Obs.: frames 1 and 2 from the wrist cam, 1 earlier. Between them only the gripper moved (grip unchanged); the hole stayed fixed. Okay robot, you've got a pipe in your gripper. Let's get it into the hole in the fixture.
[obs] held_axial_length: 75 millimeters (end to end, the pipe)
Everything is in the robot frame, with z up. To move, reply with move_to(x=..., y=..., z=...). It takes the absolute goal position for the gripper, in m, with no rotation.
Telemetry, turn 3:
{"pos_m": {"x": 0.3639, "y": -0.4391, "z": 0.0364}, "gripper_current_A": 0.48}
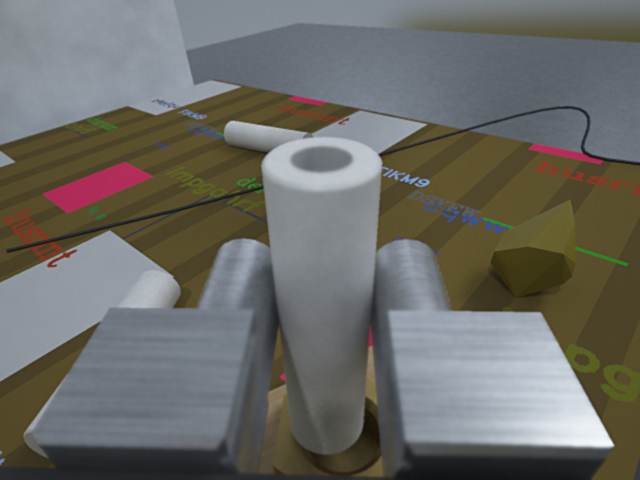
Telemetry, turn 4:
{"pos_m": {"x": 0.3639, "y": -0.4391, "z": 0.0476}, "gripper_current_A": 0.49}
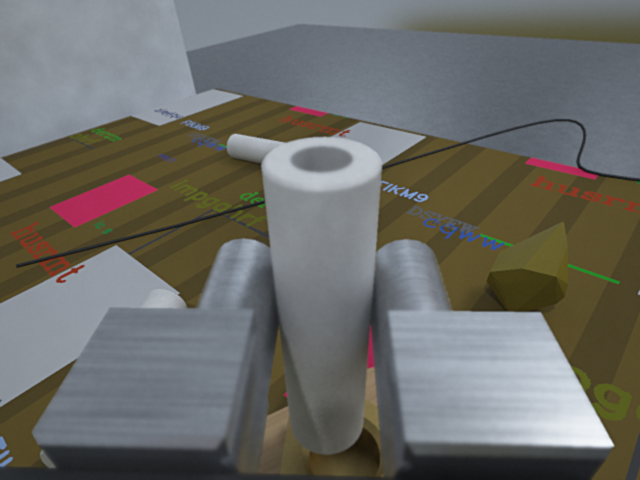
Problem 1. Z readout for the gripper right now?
0.0476 m
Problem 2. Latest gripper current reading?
0.49 A
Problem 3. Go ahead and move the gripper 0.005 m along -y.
move_to(x=0.3639, y=-0.4441, z=0.0476)
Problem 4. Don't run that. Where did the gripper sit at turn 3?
{"x": 0.3639, "y": -0.4391, "z": 0.0364}
